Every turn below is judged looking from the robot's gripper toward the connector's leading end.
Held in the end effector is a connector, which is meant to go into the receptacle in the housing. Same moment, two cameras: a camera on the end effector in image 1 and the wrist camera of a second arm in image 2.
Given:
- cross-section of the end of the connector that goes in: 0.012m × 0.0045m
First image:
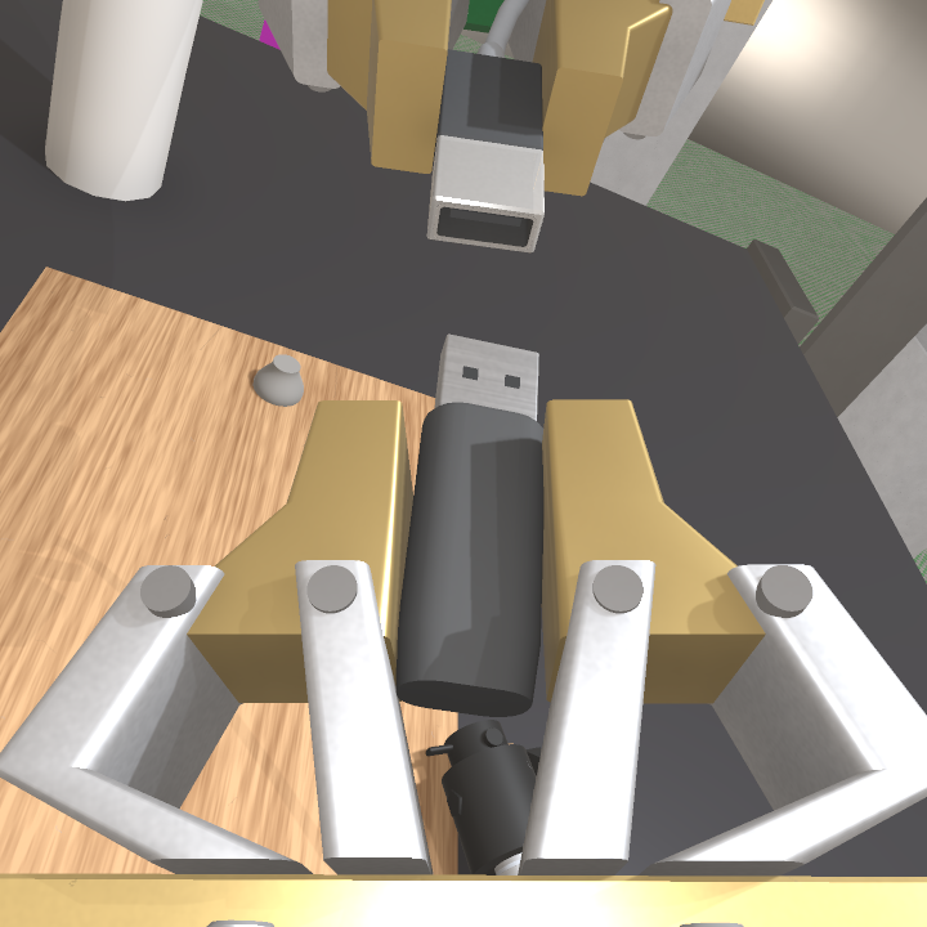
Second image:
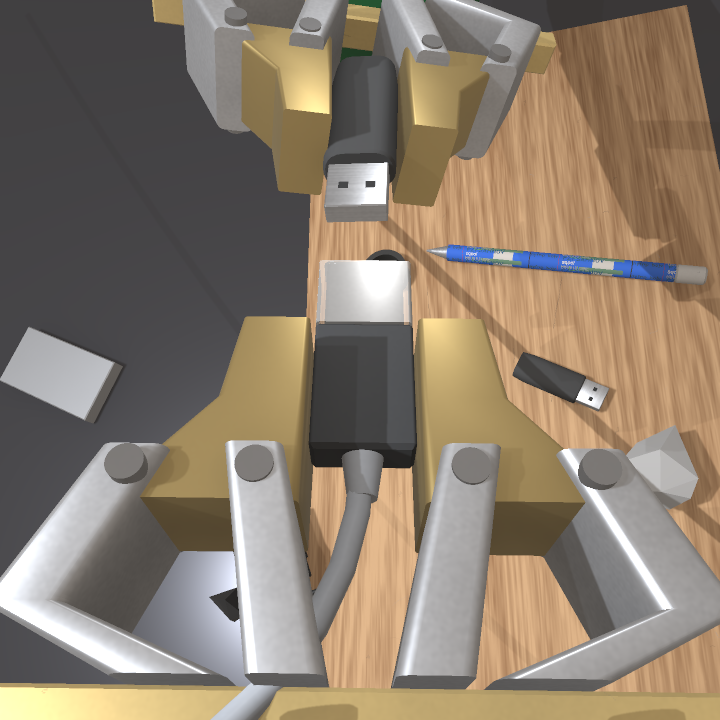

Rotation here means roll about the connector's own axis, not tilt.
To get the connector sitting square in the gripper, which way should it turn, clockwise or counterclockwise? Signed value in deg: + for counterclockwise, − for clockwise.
13

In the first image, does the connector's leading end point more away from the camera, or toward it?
away

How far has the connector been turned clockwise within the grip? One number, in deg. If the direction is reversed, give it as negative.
13
